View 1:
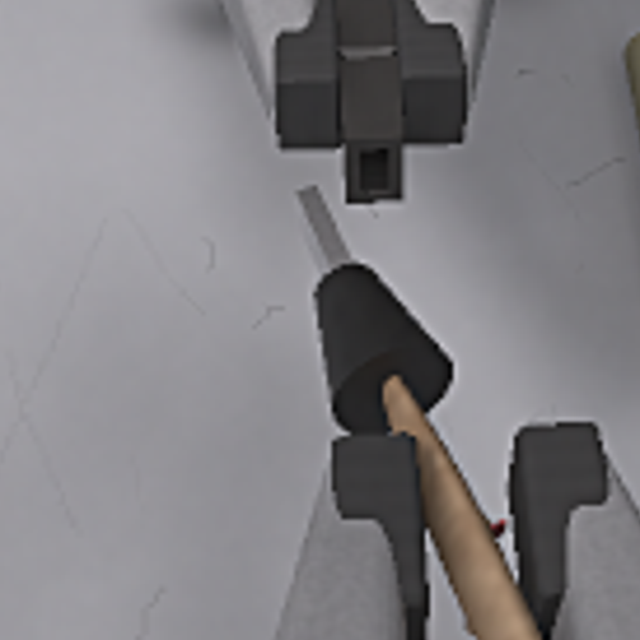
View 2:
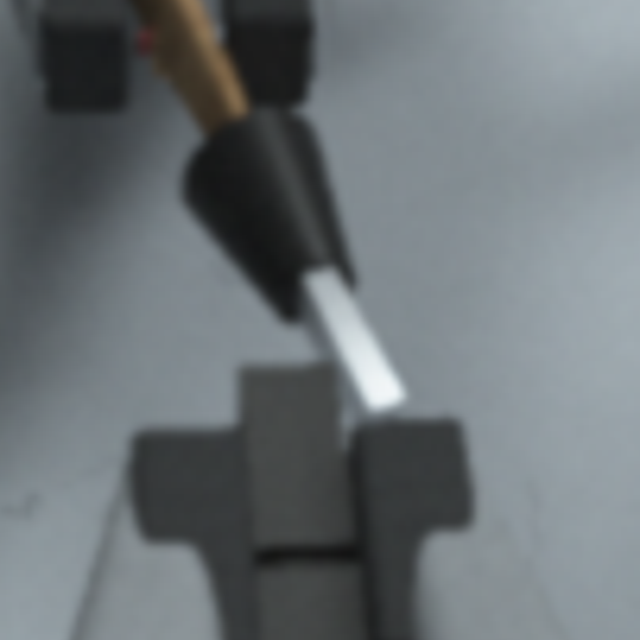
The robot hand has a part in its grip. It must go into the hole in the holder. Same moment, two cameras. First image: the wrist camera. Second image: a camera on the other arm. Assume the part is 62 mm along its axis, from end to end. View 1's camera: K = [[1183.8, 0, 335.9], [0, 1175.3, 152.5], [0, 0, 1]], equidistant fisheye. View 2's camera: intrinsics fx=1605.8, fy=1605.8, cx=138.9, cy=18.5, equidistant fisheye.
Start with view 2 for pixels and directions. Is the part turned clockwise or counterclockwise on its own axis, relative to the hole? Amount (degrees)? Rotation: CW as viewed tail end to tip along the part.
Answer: Can't tell exactly from this view: probably between 20.0° clockwise and 10.0° counterclockwise. I'd look again from closer, or from another side.
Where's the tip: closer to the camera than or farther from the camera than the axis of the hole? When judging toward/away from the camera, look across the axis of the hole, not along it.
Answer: farther
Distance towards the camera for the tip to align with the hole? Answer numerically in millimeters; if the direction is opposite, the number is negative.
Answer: 5
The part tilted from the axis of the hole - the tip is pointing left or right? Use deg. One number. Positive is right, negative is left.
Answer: 17.2
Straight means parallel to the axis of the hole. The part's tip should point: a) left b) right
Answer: a
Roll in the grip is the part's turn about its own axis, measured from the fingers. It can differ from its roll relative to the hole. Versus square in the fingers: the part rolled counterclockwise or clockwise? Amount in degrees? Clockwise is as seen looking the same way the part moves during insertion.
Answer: Unclear from this view: somewhere between 17.0° clockwise and 13.0° counterclockwise. A closer look or another angle would help.
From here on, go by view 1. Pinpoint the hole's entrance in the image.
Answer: [374, 171]
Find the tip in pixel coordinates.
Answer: [307, 205]
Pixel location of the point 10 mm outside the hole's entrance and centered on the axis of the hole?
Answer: [380, 247]
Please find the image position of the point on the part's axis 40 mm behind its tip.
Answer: [464, 543]
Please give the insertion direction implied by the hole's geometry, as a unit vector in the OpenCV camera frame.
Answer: [-0.03, -0.68, 0.73]
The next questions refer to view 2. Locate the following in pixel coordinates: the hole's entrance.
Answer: [284, 403]
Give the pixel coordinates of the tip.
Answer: [384, 425]
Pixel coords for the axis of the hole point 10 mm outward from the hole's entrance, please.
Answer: [272, 279]
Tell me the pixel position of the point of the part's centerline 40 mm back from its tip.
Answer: [179, 33]
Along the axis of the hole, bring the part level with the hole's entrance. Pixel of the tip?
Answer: [384, 431]
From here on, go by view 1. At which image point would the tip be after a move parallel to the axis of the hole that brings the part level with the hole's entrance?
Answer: [307, 201]
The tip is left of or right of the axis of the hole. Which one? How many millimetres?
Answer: left, 7 mm
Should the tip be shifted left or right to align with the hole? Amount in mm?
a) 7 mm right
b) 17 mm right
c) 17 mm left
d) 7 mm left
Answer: a
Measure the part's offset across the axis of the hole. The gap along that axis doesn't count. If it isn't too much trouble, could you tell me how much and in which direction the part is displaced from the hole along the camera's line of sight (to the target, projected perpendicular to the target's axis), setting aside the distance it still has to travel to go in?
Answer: 4 mm away from the camera
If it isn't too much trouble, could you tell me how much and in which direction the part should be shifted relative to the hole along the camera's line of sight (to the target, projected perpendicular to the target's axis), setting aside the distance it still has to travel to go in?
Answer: 4 mm toward the camera
